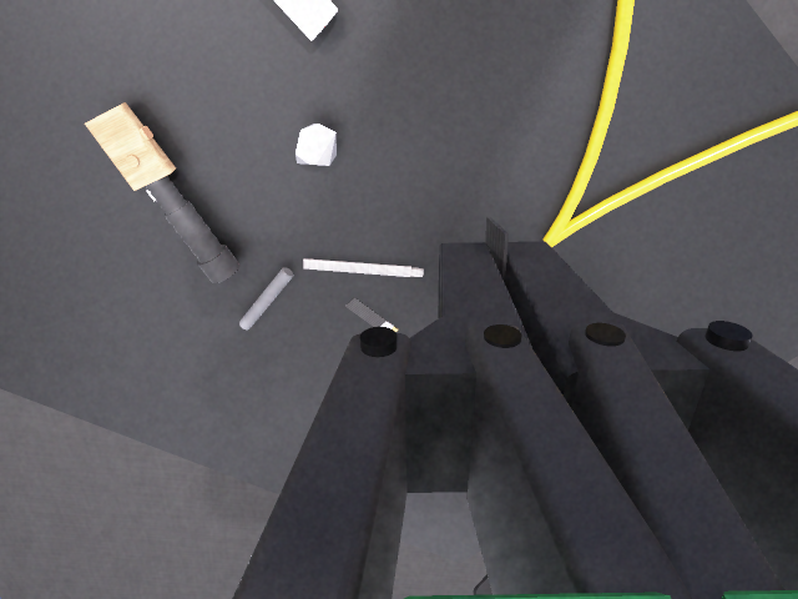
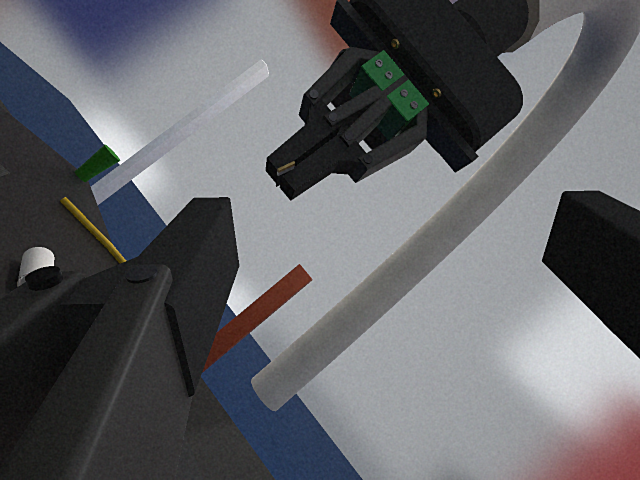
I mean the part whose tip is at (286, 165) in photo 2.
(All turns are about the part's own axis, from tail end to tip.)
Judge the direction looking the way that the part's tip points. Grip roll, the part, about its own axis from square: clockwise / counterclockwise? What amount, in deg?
13° counterclockwise
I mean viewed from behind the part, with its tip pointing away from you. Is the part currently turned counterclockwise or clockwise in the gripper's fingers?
counterclockwise
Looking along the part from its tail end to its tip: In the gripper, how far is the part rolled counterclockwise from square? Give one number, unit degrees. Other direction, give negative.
13
